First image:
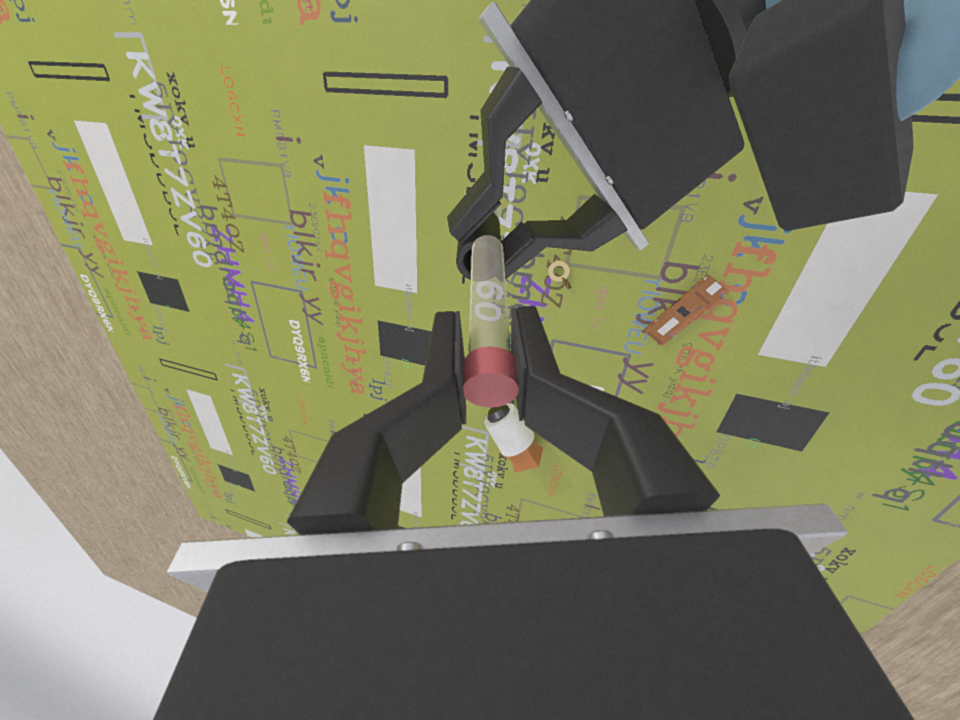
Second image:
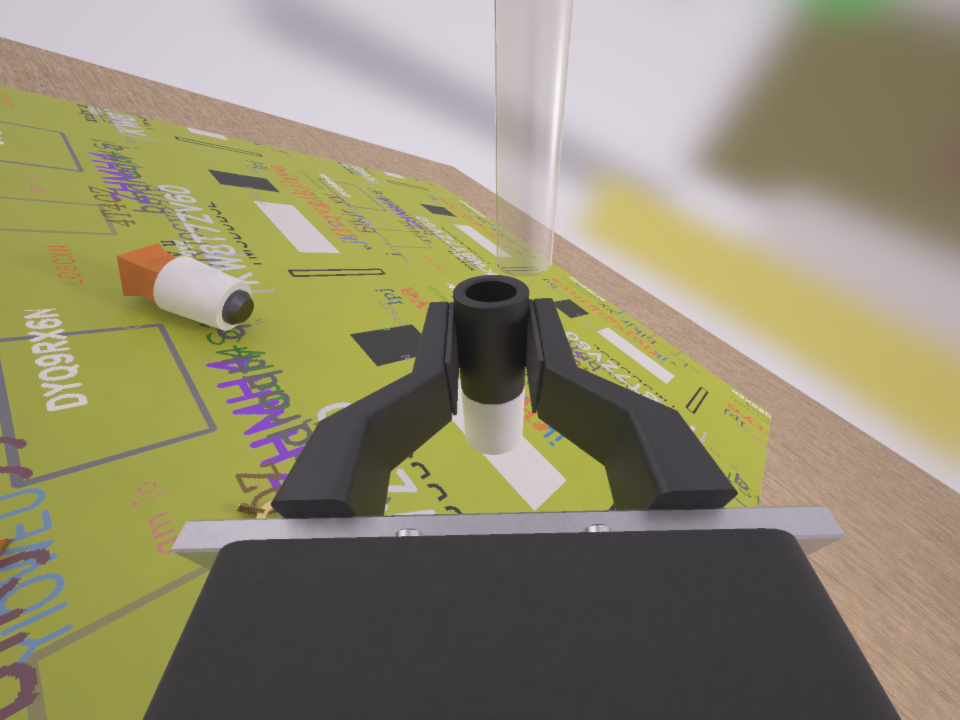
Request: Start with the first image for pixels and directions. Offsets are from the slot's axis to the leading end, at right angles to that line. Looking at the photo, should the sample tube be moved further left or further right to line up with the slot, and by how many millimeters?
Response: Further left, 3.8 mm
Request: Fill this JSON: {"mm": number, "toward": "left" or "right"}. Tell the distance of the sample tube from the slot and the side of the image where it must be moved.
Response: {"mm": 3.8, "toward": "left"}
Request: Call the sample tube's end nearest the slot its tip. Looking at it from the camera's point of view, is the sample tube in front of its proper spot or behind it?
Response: front
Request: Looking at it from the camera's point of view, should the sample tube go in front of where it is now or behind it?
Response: behind
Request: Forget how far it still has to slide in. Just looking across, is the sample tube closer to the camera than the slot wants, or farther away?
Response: closer
